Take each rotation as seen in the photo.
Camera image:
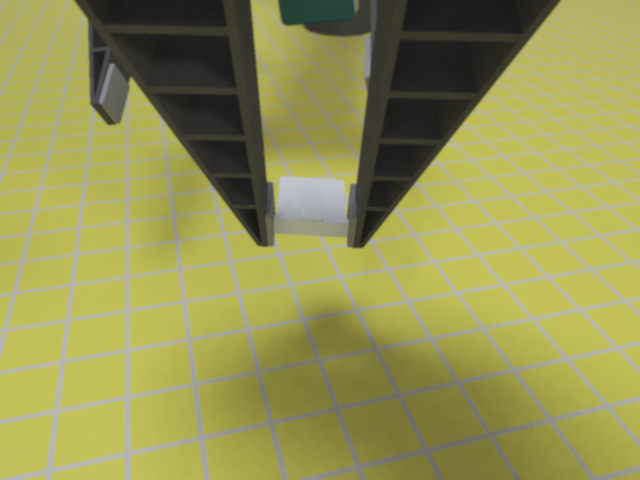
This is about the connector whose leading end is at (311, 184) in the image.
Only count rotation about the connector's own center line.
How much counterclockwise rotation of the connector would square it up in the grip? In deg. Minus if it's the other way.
3
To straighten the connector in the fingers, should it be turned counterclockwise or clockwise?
Counterclockwise
